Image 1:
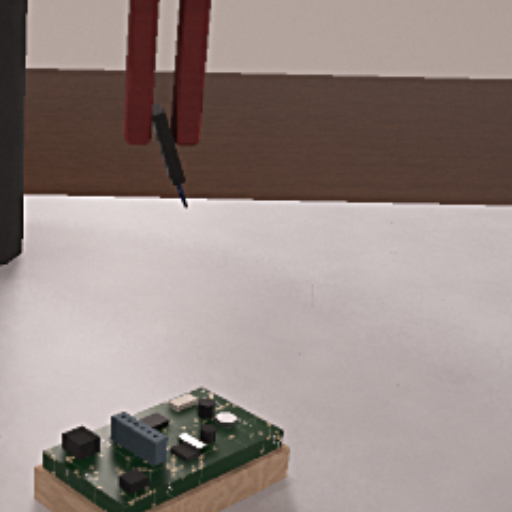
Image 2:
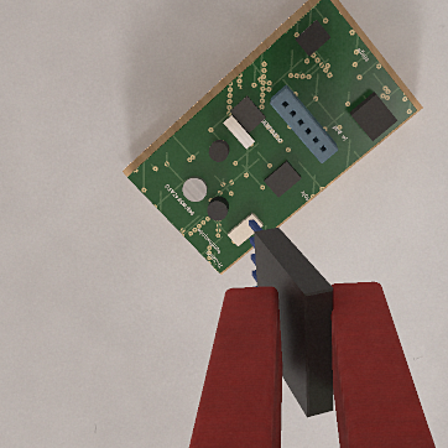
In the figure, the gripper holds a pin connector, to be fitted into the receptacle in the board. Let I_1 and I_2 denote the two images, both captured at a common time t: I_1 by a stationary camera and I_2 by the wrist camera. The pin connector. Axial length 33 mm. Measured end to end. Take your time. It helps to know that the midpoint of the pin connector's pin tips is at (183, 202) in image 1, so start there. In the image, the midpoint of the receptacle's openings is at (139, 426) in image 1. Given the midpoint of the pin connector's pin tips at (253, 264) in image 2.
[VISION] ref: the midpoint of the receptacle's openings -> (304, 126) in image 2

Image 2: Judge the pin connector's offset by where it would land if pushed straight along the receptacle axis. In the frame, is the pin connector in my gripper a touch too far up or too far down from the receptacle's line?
down

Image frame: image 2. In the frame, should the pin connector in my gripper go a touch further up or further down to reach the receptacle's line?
up

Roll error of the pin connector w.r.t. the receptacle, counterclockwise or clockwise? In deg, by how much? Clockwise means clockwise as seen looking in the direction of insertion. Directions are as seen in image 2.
38° clockwise

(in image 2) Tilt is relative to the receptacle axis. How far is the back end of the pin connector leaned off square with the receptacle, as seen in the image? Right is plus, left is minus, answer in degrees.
20°

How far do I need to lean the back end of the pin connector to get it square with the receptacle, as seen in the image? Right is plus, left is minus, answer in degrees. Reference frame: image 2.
-20°

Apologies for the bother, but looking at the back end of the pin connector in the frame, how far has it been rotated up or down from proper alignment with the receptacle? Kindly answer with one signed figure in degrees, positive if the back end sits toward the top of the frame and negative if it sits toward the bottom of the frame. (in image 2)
-5°

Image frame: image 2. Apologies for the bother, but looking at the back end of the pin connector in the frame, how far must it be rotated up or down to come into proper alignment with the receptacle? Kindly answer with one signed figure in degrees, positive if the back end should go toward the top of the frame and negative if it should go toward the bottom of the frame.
+5°

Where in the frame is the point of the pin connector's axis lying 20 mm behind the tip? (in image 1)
(167, 147)

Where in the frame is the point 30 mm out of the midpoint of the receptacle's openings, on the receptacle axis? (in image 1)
(143, 353)

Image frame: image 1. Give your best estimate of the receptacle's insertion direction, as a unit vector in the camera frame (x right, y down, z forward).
[-0.02, 0.90, 0.44]

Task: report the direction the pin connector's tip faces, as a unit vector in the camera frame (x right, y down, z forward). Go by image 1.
[0.32, 0.89, 0.33]

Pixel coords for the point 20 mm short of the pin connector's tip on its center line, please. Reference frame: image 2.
(289, 314)

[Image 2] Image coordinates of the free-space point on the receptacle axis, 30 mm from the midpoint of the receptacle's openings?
(307, 145)

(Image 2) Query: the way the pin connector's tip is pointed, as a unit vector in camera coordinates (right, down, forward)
[-0.33, -0.40, 0.86]

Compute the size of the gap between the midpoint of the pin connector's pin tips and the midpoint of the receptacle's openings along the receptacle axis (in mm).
82.4

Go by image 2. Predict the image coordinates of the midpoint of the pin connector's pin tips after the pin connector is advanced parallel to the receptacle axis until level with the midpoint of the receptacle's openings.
(266, 169)

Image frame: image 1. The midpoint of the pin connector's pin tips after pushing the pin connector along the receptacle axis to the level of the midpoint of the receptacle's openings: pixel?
(168, 409)

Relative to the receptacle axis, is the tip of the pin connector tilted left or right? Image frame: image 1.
right

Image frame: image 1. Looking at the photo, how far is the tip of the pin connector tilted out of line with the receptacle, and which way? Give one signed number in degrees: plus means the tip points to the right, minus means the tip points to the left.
20°

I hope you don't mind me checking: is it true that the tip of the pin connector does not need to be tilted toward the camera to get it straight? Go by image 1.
Yes

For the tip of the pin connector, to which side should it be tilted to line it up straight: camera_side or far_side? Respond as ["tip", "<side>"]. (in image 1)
["tip", "far_side"]
